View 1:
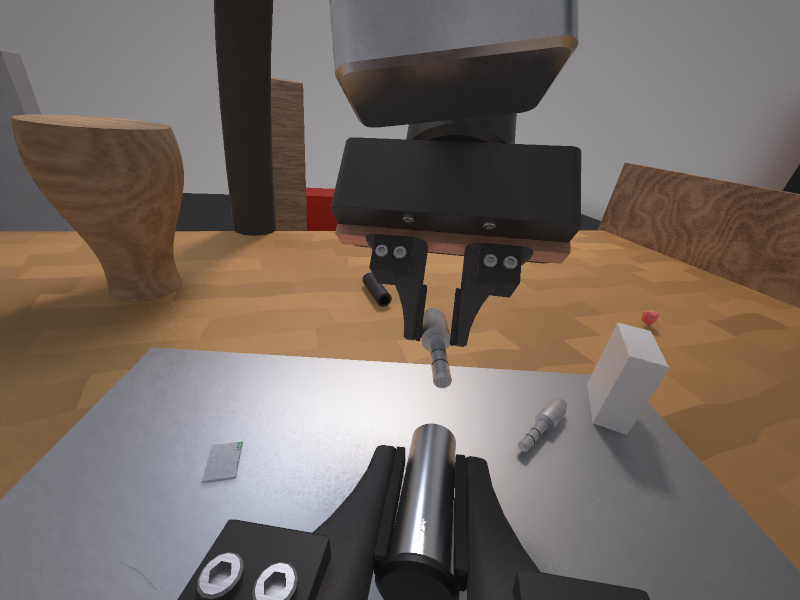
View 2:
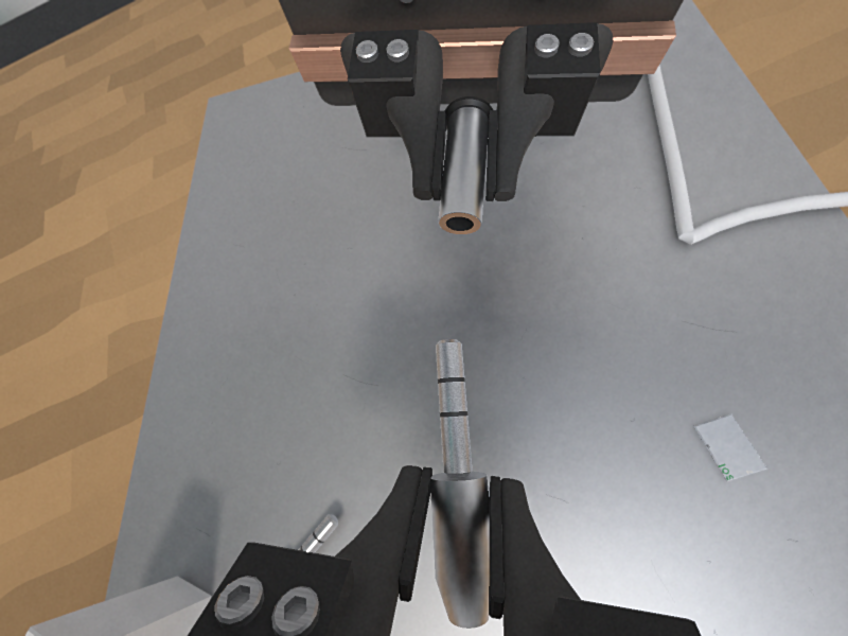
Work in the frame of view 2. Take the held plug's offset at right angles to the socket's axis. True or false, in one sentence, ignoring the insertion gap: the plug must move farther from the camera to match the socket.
False, it must not move farther from the camera.
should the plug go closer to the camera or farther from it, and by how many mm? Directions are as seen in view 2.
closer to the camera, 3.0 mm
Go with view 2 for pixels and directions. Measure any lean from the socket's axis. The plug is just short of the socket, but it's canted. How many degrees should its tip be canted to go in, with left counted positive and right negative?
-9.0°
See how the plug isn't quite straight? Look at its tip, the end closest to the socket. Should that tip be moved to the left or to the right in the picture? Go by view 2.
Right
